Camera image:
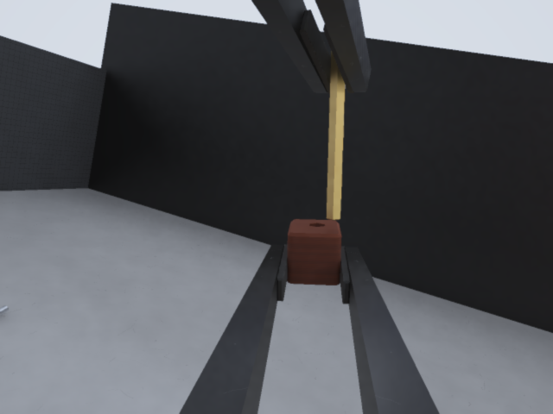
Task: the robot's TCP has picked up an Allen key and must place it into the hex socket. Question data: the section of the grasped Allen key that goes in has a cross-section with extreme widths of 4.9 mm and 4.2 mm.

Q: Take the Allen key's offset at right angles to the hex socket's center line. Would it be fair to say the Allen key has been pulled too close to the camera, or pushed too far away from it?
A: pulled
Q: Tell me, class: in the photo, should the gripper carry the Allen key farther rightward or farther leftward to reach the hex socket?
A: It should carry it farther leftward.
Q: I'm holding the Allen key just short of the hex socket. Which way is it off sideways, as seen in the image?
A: Right.
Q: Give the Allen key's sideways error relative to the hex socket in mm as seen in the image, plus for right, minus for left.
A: +5.2 mm
